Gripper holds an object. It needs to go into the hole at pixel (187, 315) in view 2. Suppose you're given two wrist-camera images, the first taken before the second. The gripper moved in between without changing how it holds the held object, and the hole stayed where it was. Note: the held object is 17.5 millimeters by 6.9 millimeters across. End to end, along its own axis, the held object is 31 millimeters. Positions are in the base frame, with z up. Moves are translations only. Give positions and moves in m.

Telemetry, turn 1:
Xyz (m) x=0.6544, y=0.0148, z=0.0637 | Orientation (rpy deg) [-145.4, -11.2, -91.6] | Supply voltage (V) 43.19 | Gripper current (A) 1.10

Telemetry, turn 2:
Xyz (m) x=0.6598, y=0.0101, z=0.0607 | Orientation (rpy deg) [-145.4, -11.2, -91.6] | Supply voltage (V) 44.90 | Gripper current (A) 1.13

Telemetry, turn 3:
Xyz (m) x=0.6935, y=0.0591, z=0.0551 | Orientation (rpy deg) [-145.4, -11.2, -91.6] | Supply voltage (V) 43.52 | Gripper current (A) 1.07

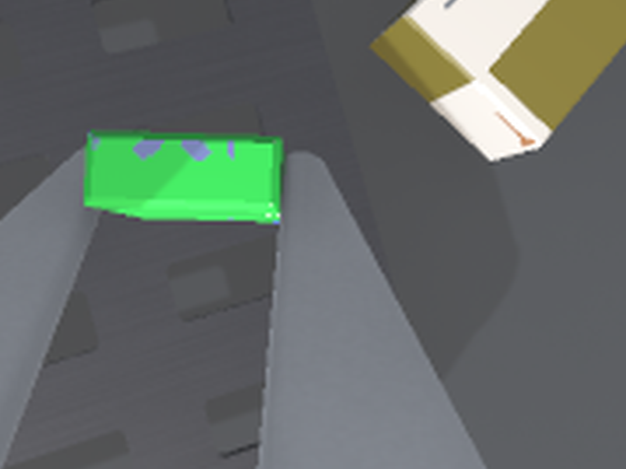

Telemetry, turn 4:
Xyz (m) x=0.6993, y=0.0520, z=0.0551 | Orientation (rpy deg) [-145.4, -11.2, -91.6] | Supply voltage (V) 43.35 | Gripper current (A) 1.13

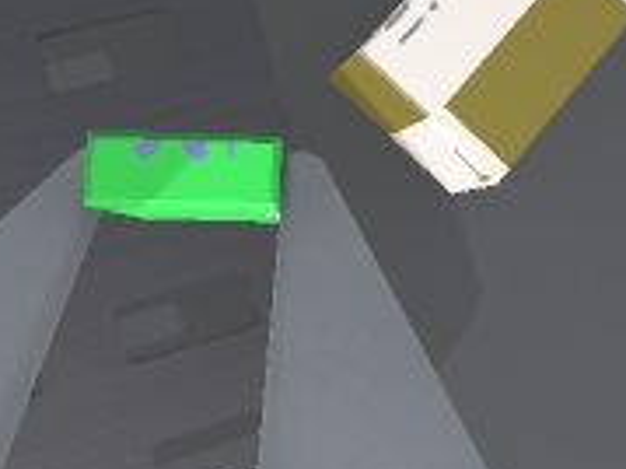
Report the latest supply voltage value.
43.35 V
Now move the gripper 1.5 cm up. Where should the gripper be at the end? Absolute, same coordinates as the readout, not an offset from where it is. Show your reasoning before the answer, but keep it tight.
Now at x=0.6993, y=0.0520, z=0.0551
Move by x=0.0000, y=0.0000, z=0.0150
x: 0.6993 + 0.0000 = 0.6993
y: 0.0520 + 0.0000 = 0.0520
z: 0.0551 + 0.0150 = 0.0701
Answer: x=0.6993, y=0.0520, z=0.0701
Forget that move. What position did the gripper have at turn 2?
x=0.6598, y=0.0101, z=0.0607
